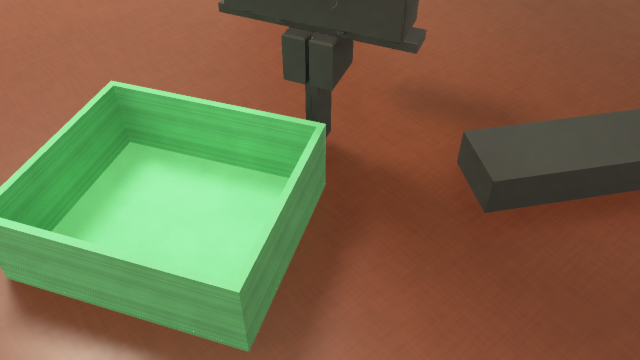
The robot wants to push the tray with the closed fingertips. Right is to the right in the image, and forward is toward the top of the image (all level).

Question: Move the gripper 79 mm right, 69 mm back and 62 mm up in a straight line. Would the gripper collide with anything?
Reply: No.
